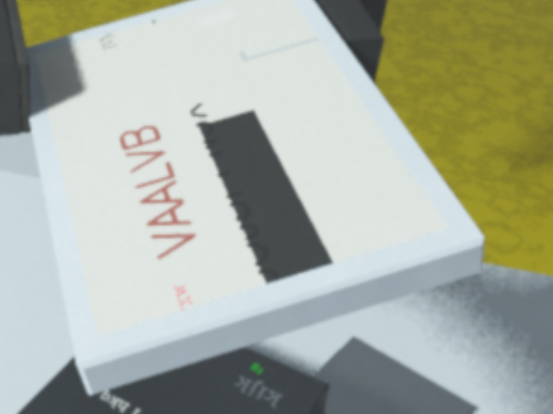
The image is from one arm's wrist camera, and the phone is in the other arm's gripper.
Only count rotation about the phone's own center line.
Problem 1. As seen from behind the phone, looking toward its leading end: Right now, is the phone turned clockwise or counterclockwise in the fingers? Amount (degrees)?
Clockwise, 14.2 deg

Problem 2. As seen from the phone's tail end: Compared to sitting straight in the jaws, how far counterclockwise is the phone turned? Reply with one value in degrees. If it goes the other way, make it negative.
-14.2

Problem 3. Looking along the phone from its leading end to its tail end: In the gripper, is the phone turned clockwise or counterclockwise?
Counterclockwise
